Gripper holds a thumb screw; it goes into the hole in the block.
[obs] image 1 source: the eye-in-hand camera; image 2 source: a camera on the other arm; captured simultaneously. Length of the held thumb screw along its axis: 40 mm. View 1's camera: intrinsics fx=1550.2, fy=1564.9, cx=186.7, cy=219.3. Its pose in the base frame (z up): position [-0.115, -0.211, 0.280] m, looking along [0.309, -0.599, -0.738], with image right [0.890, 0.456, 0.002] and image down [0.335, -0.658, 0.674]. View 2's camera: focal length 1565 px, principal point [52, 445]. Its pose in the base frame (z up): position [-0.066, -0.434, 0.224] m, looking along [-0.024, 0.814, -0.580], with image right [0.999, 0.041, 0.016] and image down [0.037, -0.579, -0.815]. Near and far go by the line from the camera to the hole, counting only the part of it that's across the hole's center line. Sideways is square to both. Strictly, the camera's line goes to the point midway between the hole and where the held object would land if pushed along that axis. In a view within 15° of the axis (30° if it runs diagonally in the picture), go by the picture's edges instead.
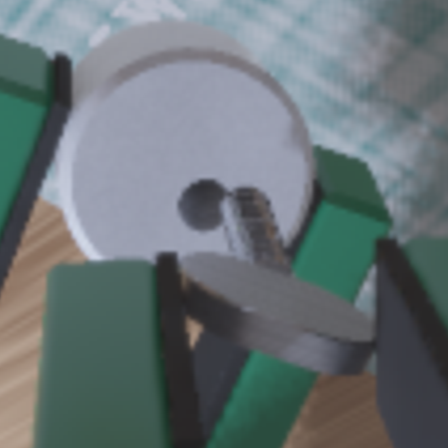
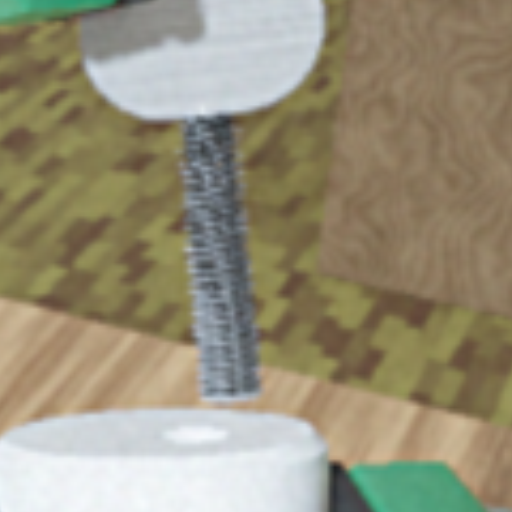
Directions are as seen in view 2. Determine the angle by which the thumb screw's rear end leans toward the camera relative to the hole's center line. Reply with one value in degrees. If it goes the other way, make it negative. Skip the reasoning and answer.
3
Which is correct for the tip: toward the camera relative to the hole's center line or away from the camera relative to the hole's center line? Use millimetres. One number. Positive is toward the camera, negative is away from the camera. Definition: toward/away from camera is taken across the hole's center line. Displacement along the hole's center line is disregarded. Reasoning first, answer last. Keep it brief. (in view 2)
View 2: tip at [232, 396], hole at [192, 434]
View 1: tip at [245, 209], hole at [205, 205]
Let g be the gap along the axis, d the offset away from view 2's camera, and s the offset to the right in view 2
s ≈ 3.6 mm
In view 2 it looks 3.4 mm out along the axis: 0.99 g + 0.16 d = 3.4
In view 1 it looks 4.0 mm across the axis (right is positive): 0.81 d + 0.58 s = 4.0
Solving: g = 3.1 mm, d = 2.4 mm
So: -2.4
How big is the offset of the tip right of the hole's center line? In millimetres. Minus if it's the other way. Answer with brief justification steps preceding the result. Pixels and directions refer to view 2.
Tip at [232, 396], hole at [192, 434]
Gap along the axis ≈ 3.1 mm
Pushed straight in, it lands at [232, 429]
Its miss has a component of 40.5 px right
Scale that way ≈ 11.14 px/mm
Offset = 40.5 / 11.14 = 3.6 mm
So: 3.6
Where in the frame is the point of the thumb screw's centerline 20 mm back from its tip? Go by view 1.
[262, 267]
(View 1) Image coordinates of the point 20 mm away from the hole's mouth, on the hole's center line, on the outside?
[233, 260]
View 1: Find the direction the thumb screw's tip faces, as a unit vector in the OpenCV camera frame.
[-0.05, -0.31, 0.95]
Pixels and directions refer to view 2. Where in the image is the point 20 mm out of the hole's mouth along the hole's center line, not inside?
[187, 209]
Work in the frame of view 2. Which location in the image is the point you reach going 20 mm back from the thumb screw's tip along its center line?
[212, 173]
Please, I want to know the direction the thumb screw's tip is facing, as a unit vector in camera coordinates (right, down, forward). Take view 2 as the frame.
[0.11, 0.97, 0.21]
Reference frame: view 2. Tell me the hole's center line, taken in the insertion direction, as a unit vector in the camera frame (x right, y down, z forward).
[0.04, 0.99, 0.17]
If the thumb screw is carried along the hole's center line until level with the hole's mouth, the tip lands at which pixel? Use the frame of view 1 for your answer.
[240, 201]
